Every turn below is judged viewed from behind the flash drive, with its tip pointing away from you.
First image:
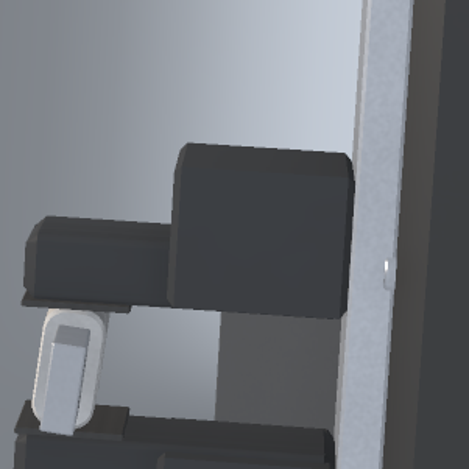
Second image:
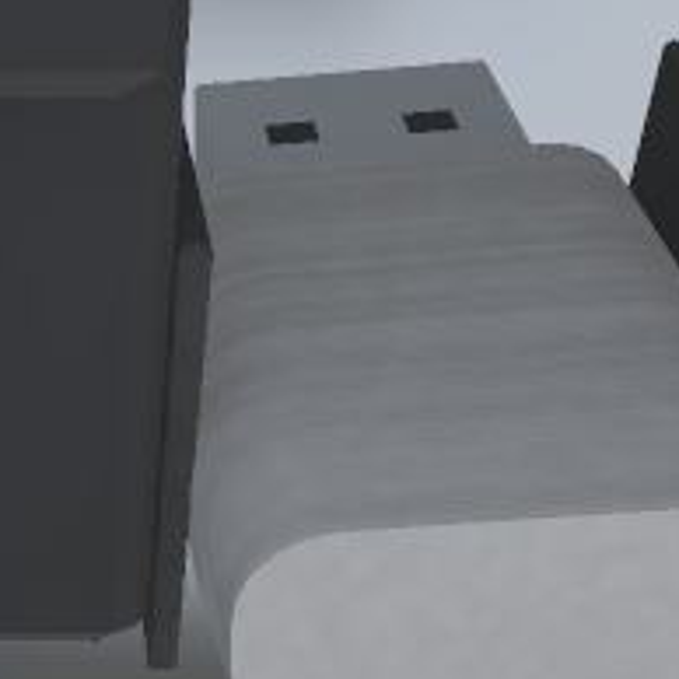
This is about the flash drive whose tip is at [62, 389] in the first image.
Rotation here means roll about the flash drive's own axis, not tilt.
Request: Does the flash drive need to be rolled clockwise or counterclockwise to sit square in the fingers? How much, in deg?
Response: Clockwise, 5 degrees
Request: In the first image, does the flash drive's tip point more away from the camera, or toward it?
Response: Toward
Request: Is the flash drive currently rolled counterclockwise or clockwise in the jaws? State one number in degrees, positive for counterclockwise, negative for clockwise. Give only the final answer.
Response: 5
